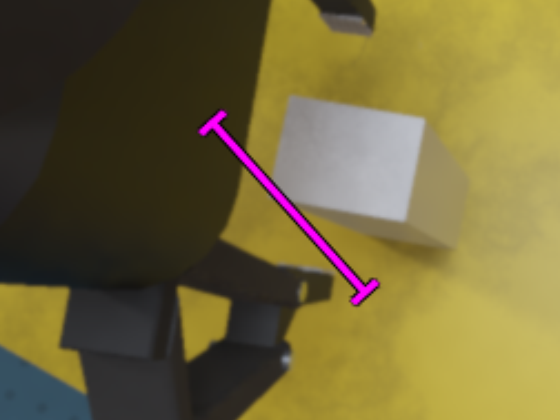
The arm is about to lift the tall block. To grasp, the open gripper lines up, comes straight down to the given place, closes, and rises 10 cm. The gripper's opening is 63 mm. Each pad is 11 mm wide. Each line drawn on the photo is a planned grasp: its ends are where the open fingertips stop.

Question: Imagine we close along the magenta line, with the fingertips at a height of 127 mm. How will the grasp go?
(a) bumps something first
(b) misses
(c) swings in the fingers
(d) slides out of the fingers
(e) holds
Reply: b
